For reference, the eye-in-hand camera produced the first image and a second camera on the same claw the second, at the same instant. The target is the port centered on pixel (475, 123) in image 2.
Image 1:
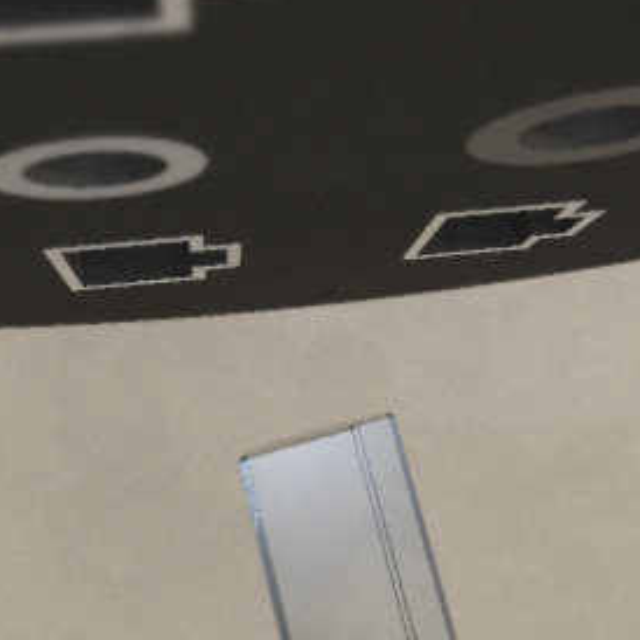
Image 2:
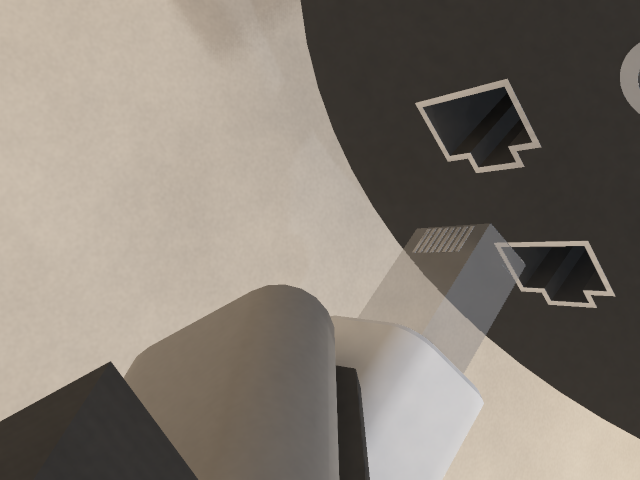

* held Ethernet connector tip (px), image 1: x=297, y=437
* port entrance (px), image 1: x=132, y=265
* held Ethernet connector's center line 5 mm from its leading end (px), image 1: x=320, y=528
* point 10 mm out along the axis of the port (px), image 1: x=141, y=437
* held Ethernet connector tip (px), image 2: x=469, y=244
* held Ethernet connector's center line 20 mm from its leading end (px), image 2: x=375, y=396
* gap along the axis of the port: 11.0 mm
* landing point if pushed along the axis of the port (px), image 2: x=517, y=184
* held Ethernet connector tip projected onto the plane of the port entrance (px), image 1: x=278, y=247
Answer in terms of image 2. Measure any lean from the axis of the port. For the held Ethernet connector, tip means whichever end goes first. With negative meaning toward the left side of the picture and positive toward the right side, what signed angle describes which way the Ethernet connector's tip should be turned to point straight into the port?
+6°
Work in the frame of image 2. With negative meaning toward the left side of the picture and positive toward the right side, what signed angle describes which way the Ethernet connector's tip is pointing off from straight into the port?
-6°
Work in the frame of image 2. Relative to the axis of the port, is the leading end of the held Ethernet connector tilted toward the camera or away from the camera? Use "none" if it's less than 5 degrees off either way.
toward
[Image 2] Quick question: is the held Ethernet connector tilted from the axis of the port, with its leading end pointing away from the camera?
no
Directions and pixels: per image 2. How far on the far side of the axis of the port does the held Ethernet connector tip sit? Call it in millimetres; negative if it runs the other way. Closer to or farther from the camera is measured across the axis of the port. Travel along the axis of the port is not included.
3.5
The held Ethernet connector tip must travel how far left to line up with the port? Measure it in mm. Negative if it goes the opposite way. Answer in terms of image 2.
8.3
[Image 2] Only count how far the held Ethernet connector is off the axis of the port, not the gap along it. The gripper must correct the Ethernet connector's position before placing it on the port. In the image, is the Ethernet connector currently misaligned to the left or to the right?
To the right
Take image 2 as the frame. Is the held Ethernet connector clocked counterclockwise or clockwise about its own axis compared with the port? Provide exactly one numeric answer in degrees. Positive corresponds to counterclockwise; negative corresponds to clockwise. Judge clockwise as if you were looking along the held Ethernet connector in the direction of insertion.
4
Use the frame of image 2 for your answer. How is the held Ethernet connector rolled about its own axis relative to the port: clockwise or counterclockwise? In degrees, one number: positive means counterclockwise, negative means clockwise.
4
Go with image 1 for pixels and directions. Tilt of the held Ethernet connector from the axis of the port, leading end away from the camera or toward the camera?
toward
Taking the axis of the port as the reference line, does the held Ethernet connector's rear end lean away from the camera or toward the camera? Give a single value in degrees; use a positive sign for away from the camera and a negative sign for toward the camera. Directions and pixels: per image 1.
3
